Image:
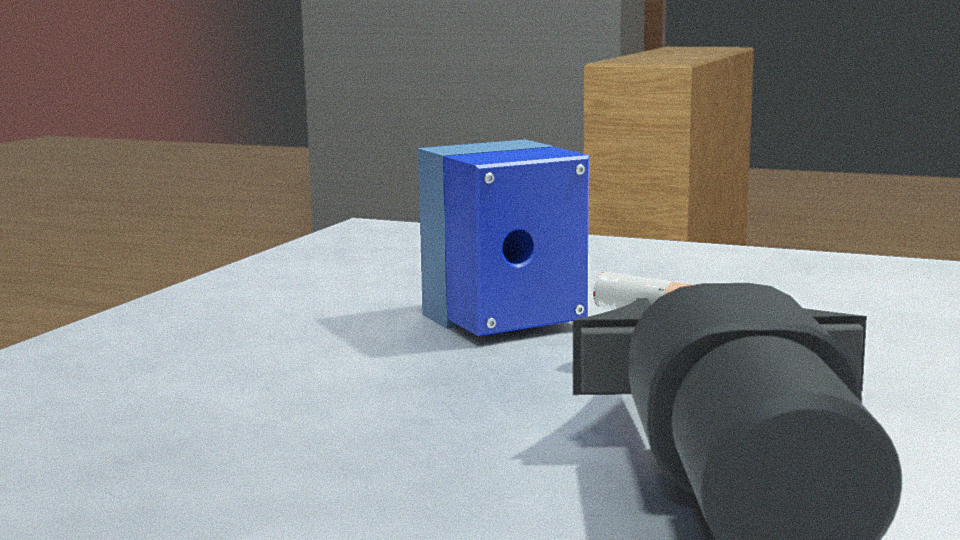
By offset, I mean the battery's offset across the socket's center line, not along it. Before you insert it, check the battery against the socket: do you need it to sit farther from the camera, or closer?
Closer
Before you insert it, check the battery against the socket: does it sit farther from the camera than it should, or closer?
Farther
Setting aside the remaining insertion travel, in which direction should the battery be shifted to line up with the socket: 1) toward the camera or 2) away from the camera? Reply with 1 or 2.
1
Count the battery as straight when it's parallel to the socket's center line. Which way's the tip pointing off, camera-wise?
Toward the camera.
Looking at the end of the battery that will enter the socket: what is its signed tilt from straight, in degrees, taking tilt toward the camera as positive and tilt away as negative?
30.1°
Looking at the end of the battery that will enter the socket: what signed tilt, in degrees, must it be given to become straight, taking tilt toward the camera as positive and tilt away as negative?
-30.1°
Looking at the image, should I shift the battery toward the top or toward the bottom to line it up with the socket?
Shift it toward the top of the image.
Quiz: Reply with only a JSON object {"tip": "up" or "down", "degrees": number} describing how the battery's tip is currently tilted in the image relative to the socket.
{"tip": "down", "degrees": 12.5}
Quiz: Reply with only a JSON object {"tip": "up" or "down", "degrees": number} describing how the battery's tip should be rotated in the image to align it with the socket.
{"tip": "up", "degrees": 12.5}
